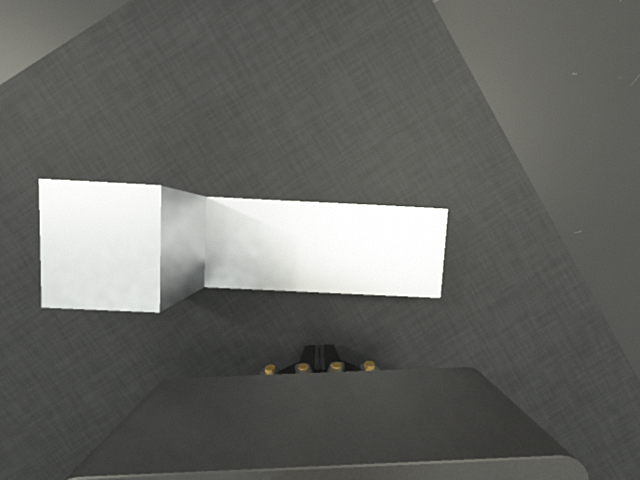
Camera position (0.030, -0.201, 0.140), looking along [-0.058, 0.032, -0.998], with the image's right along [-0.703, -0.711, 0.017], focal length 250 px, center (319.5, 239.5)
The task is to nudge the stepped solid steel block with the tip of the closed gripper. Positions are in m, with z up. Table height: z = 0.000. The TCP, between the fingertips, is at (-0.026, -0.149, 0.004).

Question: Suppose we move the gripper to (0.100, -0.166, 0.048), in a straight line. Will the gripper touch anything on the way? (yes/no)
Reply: yes
